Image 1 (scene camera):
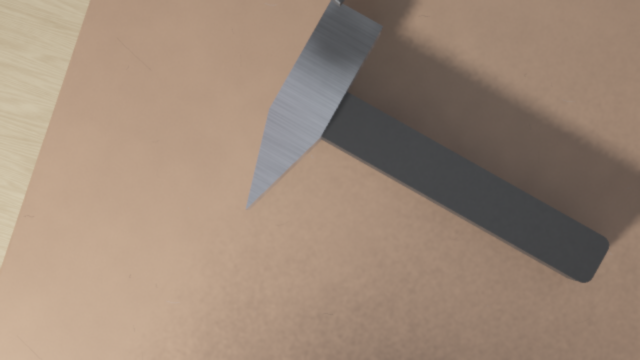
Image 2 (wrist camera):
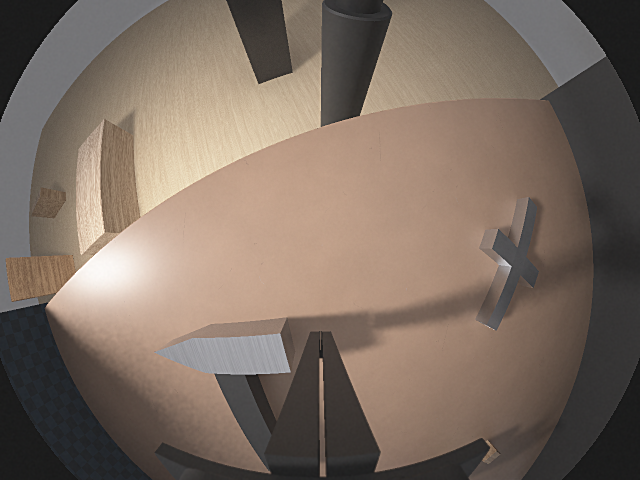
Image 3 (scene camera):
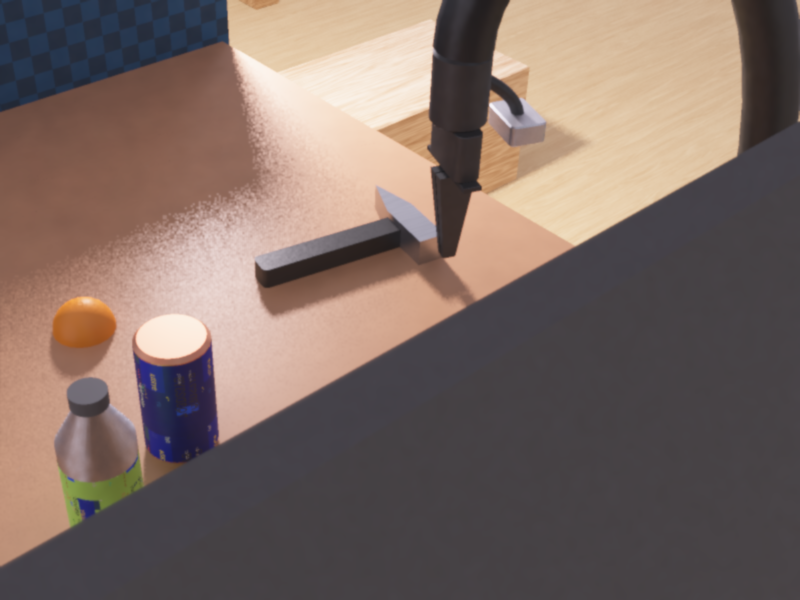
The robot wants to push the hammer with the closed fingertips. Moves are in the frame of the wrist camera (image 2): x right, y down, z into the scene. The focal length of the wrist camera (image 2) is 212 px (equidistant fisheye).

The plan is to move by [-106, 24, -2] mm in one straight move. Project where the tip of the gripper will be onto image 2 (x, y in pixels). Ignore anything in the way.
[190, 353]

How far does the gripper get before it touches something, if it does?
About 16 mm

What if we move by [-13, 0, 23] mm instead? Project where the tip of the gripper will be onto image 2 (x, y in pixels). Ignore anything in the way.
[303, 327]

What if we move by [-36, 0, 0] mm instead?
[269, 338]
